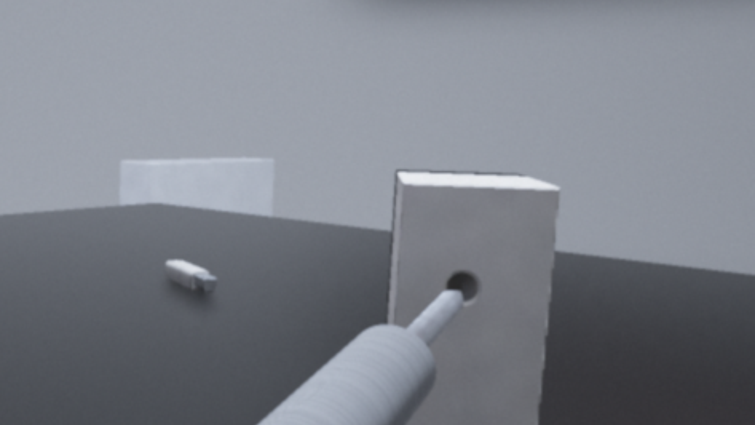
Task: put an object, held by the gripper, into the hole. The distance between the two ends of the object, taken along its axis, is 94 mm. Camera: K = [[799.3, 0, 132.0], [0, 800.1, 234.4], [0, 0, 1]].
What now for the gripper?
Tilt the object's rear end 18° right and 5° toward the top of the picture, pivoting on its tip. Shift the object 2.3 mm right and 2.5 mm toward the bottom of the picture. Then slide it straight in.
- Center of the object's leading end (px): [459, 292]
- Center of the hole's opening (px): [462, 288]
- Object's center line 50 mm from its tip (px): [356, 404]
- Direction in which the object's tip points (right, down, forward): [0.56, -0.20, 0.80]
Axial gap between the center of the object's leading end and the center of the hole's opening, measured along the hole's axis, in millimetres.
Unclear when looking along the axis: probably 6 to 23 mm. A side view would settle it.
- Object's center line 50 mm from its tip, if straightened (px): [509, 387]
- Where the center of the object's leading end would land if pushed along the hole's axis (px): [449, 274]
